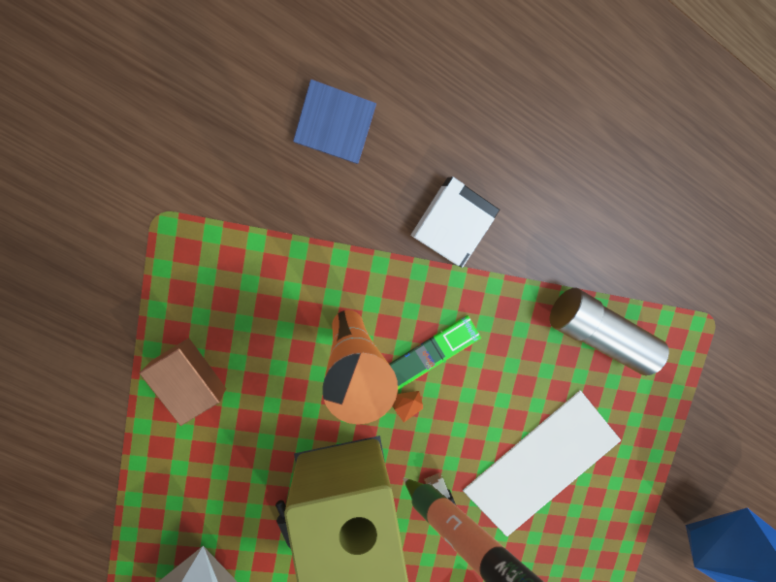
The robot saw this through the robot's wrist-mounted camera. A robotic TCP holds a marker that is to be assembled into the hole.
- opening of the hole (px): x=358, y=535

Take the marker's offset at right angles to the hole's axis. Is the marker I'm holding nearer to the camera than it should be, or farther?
It's nearer than it should be.

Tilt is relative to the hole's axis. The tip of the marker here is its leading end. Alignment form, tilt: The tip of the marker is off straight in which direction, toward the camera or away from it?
The tip is off straight by 4° toward the camera.

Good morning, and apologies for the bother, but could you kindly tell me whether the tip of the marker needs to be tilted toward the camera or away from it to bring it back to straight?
Away
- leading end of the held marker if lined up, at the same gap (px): x=358, y=539
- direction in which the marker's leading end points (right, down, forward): [-0.38, -0.03, 0.93]
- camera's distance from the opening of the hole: 26.6 cm
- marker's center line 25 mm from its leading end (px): x=427, y=500
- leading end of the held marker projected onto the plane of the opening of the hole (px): x=403, y=476
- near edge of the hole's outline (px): x=354, y=517
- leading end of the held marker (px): x=404, y=478
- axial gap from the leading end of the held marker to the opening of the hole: 3 mm
